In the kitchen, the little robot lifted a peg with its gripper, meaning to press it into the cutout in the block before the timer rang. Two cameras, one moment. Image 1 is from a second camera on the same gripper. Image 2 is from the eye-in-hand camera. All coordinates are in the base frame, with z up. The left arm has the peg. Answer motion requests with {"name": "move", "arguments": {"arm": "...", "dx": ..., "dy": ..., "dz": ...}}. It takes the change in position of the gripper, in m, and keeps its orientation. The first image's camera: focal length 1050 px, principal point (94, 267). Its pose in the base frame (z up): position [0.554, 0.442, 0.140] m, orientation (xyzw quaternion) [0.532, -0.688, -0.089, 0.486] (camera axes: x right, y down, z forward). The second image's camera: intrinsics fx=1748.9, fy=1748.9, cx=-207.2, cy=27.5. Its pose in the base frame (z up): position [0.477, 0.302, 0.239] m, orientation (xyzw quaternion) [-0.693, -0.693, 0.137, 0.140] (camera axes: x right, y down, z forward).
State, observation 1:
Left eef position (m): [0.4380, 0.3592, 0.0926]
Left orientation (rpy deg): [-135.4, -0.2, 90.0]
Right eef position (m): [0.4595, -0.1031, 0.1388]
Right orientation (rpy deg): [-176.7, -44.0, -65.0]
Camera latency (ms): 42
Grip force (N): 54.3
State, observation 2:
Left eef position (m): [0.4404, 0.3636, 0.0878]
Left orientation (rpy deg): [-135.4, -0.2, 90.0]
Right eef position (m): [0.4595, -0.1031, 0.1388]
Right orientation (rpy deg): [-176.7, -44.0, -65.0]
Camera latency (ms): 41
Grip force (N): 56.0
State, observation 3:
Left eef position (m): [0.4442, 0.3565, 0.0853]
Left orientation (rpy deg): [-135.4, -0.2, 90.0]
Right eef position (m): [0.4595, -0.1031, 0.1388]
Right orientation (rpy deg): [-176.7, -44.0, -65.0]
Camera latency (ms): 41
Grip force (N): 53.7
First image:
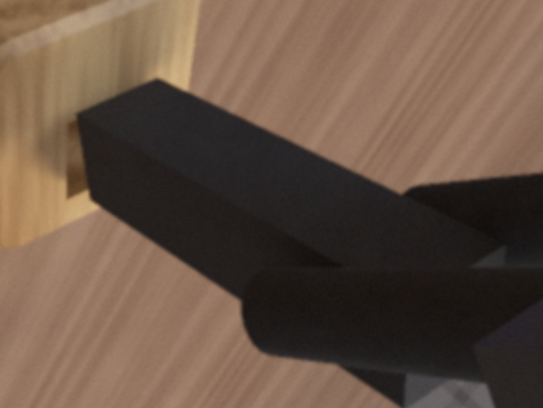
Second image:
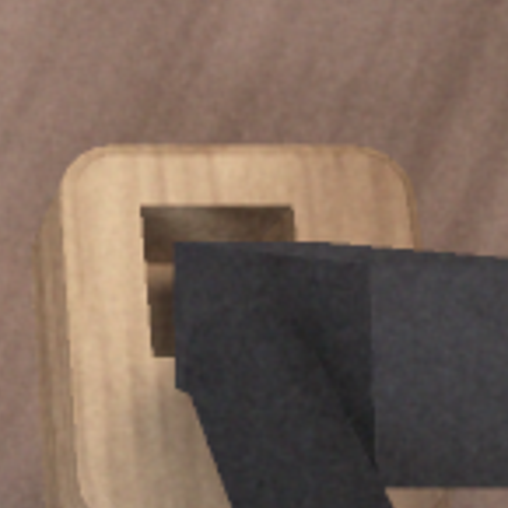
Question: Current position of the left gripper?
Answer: [0.4442, 0.3565, 0.0853]

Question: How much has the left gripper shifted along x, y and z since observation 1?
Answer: [0.0062, -0.0027, -0.0073]

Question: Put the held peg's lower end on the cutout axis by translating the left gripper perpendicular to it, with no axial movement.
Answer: {"name": "move", "arguments": {"arm": "left", "dx": -0.0054, "dy": -0.0011, "dz": 0.0000}}
